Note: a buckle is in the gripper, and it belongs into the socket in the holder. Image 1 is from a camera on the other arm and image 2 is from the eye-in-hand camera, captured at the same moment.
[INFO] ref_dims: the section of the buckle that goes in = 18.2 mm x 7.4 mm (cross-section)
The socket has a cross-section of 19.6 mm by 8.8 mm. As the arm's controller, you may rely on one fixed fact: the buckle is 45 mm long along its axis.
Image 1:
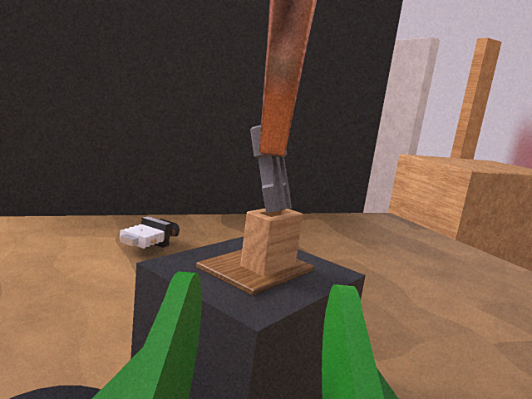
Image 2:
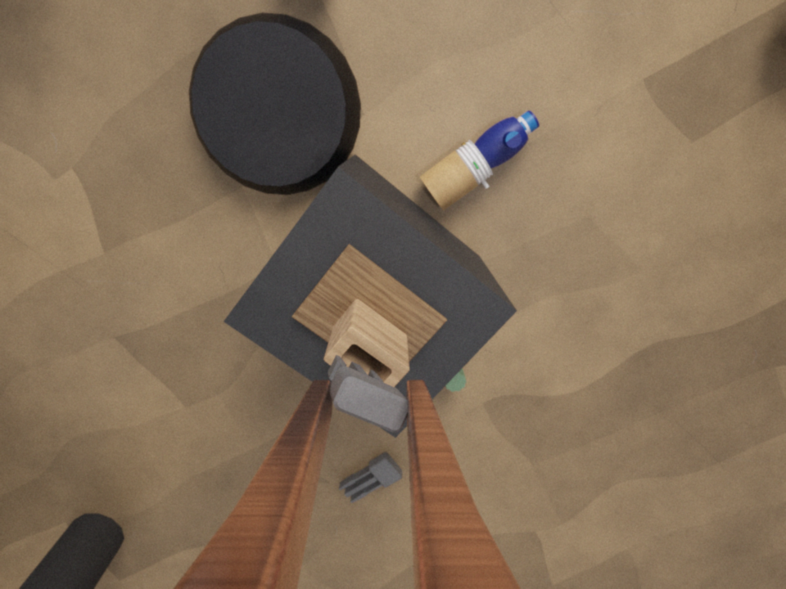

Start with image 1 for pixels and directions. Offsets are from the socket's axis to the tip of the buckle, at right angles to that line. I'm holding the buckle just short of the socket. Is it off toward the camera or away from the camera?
It's off toward the camera.
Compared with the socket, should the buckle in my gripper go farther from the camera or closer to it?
It should go farther from the camera.
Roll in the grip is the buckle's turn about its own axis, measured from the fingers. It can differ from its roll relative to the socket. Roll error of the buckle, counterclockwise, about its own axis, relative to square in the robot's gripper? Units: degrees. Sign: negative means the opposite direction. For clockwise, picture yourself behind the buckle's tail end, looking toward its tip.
-26
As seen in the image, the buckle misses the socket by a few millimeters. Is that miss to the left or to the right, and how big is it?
To the right, 1.7 mm
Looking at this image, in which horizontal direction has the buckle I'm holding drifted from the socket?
To the right.
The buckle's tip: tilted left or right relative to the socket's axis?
right
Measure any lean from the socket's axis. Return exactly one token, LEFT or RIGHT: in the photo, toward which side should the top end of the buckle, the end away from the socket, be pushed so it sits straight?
RIGHT
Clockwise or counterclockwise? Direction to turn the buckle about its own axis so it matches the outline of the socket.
clockwise
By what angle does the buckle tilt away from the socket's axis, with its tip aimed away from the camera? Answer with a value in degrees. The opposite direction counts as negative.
-13
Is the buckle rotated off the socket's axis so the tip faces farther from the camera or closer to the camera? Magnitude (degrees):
closer, 13°
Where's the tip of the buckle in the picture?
(279, 210)
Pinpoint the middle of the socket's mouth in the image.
(275, 212)
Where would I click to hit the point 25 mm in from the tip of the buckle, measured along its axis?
(272, 164)
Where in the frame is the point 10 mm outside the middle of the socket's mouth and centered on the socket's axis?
(278, 195)
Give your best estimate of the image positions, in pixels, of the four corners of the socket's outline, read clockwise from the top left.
(258, 212), (280, 208), (292, 212), (270, 217)
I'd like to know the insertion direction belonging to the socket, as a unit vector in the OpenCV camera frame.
[-0.13, 0.97, 0.23]
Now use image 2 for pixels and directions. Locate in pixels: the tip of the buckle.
(351, 371)
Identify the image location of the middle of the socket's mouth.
(366, 364)
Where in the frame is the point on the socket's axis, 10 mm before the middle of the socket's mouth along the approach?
(365, 377)
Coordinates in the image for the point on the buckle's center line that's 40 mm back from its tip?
(370, 401)
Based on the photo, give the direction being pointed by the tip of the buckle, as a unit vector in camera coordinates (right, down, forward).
[-0.23, -0.06, 0.97]
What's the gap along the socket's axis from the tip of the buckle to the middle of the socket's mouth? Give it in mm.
3.0 mm
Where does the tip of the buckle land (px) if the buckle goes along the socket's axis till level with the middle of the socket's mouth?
(351, 368)
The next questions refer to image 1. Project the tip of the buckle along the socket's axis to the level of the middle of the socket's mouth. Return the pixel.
(278, 215)
